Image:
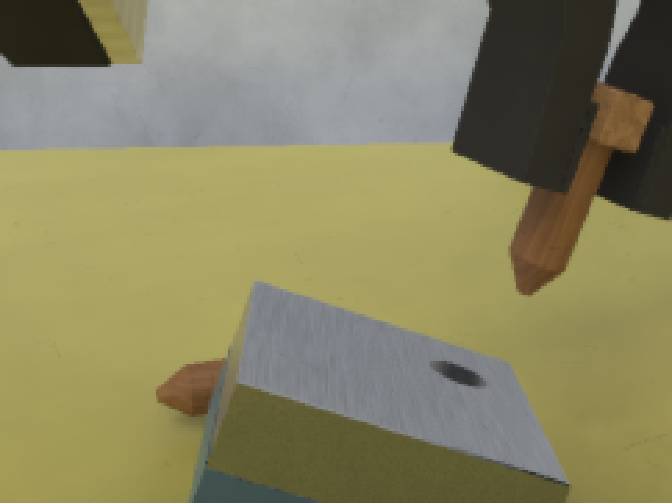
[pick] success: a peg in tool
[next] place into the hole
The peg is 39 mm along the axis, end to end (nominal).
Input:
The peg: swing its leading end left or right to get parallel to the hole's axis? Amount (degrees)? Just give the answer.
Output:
Right, 0.4 degrees
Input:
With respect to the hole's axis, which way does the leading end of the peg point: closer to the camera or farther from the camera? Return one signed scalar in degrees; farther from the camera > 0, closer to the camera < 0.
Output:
0.4
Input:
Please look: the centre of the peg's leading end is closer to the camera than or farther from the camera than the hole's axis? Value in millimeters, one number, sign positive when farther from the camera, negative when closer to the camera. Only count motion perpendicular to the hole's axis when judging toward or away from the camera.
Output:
-5
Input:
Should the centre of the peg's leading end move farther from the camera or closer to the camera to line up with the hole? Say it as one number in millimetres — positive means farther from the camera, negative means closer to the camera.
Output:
5
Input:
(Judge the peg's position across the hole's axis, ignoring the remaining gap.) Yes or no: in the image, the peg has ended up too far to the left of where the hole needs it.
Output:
No
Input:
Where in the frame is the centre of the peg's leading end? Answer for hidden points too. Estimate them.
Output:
(524, 293)
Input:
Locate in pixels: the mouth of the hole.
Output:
(458, 373)
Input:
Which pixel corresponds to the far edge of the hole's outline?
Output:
(461, 366)
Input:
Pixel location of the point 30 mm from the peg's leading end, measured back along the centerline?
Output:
(586, 131)
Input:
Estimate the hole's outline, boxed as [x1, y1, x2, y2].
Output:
[429, 360, 487, 387]
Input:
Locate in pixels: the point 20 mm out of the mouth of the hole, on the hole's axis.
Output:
(497, 270)
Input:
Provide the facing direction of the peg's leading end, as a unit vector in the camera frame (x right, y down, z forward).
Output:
[-0.35, 0.93, 0.12]
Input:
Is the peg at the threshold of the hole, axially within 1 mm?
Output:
No
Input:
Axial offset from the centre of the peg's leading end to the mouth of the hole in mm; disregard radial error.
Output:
19 mm
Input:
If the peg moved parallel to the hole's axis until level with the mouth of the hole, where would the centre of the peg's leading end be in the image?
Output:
(486, 392)
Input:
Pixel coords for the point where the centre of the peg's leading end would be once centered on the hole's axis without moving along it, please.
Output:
(495, 276)
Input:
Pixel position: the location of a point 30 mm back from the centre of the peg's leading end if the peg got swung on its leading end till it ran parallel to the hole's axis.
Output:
(585, 131)
